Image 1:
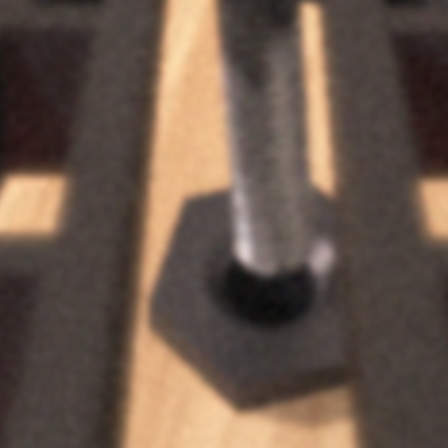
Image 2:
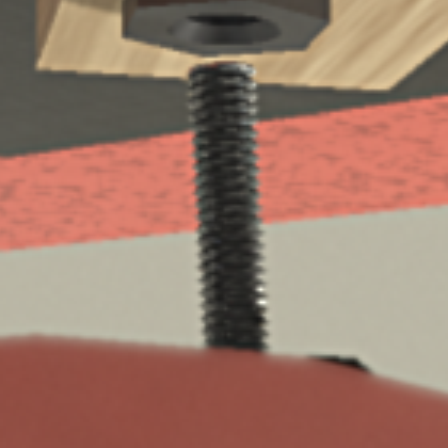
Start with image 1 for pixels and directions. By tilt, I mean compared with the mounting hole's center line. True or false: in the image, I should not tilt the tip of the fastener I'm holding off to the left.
False

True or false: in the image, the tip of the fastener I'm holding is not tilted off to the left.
True

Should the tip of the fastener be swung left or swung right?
It should be swung left.
